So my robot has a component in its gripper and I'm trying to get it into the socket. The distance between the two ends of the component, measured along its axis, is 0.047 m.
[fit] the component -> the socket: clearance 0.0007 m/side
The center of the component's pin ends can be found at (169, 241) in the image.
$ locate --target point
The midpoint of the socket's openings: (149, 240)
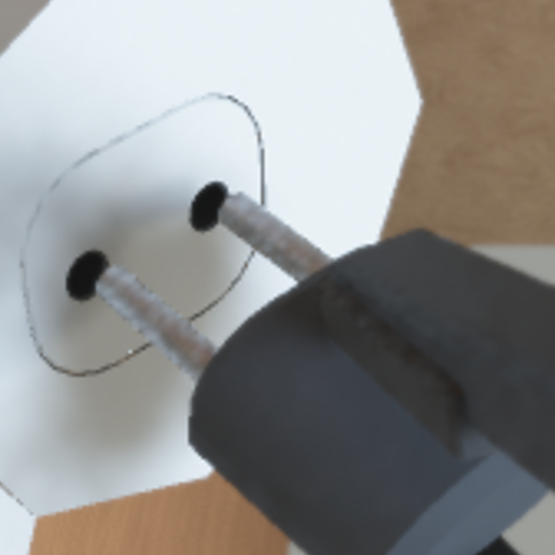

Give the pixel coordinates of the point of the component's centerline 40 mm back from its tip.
(444, 464)

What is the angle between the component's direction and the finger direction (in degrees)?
42°

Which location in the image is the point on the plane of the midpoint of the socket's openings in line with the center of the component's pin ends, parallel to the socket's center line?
(146, 230)

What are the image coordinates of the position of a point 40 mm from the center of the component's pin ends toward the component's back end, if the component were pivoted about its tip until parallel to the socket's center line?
(463, 382)

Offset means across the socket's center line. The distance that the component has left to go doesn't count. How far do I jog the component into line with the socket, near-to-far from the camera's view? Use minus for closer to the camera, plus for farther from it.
+1.4 mm

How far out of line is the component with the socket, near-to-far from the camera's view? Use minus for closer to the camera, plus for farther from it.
-1.4 mm

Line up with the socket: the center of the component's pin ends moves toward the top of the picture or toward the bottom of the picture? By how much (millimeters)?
Down, 0.9 mm

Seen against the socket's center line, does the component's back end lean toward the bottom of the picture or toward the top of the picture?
Down

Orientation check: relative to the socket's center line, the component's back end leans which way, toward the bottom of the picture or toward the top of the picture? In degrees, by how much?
Down, 11°

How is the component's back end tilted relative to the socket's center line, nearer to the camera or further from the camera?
Further
